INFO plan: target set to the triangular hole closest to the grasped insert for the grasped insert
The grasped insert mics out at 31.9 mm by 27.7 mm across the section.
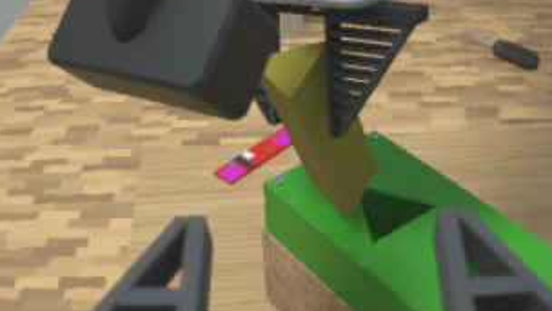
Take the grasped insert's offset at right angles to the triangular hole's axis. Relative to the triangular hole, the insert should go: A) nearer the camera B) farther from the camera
A
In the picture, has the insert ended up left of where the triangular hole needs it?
Yes
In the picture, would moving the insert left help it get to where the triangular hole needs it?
No
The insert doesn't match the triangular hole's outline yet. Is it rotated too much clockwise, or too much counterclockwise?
It's rotated too much counterclockwise.
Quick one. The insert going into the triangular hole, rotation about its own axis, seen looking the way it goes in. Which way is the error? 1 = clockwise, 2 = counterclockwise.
2
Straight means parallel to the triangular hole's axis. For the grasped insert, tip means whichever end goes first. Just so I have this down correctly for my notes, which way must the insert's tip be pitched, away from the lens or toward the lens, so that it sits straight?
Toward
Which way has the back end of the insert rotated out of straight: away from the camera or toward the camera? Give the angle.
Toward the camera, 14°
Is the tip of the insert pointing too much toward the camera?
No
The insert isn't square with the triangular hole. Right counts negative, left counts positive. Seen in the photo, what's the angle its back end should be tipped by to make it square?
-16°
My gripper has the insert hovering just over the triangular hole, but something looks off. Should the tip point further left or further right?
Further left.
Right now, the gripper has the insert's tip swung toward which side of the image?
Right
